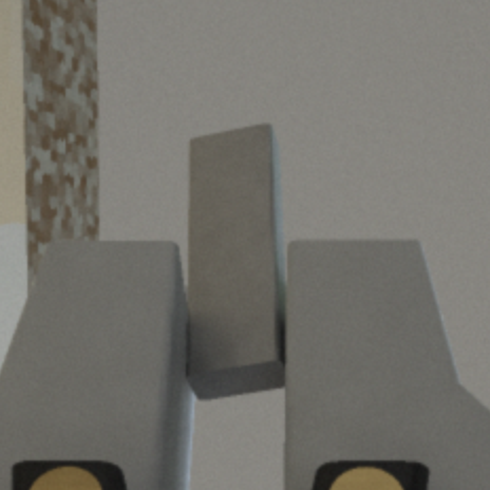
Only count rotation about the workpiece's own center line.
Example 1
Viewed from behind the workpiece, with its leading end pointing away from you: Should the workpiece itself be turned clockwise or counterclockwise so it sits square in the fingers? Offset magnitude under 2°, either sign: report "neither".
clockwise
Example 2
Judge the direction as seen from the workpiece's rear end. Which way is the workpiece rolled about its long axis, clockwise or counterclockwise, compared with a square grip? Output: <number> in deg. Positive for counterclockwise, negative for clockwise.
12
